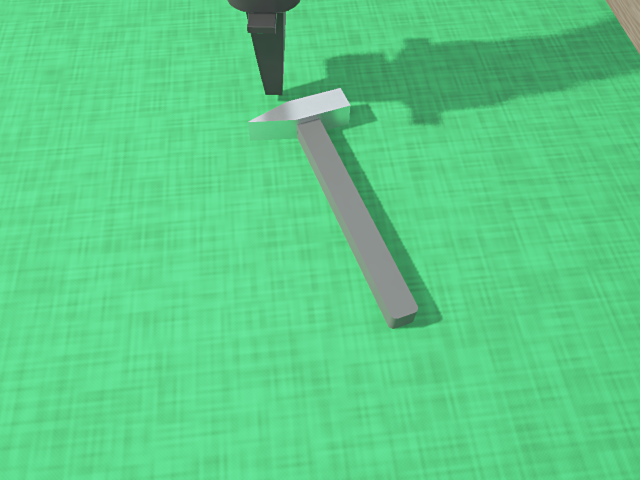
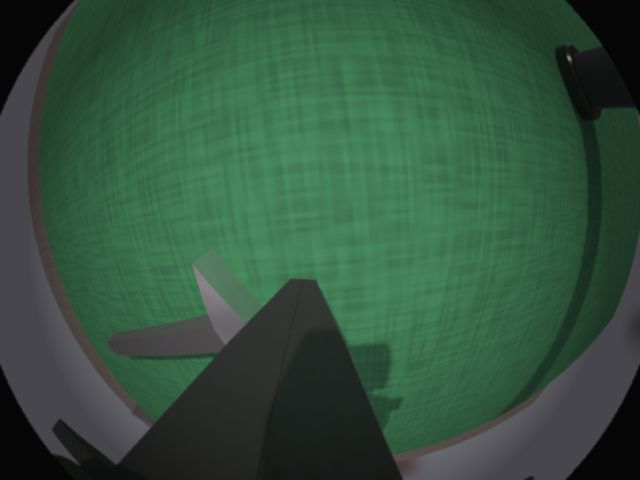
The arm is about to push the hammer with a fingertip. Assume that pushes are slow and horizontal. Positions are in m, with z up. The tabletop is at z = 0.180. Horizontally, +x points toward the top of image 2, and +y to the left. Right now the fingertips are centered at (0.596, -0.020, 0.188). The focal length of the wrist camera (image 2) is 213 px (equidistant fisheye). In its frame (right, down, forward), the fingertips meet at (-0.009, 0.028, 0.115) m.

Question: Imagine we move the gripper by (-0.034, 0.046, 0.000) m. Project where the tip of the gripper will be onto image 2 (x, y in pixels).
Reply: (236, 330)

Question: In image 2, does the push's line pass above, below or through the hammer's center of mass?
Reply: Through it

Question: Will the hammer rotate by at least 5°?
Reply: No.
